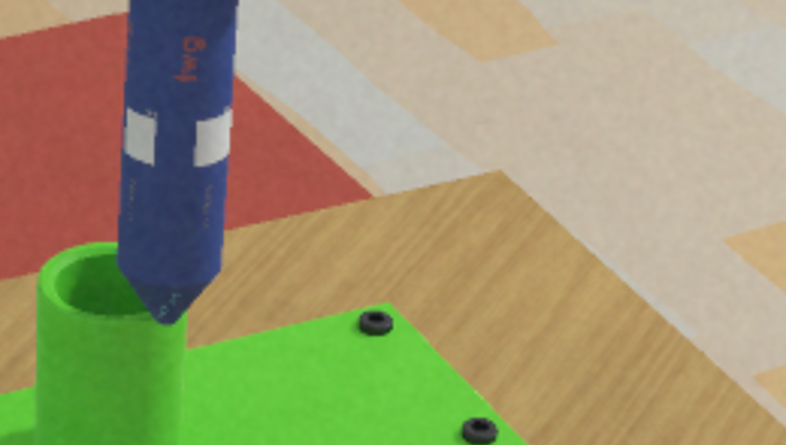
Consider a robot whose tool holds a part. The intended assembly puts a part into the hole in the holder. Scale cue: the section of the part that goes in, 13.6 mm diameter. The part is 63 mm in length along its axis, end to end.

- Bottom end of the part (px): (166, 320)
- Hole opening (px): (112, 280)
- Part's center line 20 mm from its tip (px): (173, 179)
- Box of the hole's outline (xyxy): [54, 249, 171, 312]
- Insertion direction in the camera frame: [-0.04, 0.84, 0.54]
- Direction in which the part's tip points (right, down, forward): [-0.05, 0.90, 0.44]
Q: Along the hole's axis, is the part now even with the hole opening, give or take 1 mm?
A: Yes
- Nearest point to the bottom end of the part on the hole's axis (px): (113, 278)
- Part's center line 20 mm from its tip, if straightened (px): (171, 188)
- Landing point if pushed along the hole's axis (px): (165, 322)
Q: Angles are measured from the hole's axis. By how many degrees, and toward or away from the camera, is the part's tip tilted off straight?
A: 7 degrees, toward the camera.
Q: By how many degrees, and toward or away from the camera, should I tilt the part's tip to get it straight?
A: 7 degrees, away from the camera.
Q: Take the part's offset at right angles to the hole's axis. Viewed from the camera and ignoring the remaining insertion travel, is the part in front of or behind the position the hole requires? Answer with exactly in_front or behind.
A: in_front
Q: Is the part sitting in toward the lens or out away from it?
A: in
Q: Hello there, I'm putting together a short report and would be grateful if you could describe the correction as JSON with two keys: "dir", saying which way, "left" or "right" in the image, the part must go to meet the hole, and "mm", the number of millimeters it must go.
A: {"dir": "left", "mm": 7.2}
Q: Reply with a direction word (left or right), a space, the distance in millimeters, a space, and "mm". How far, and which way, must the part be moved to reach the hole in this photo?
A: left 7.2 mm
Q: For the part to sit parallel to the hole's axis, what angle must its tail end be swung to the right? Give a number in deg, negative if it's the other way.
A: -1
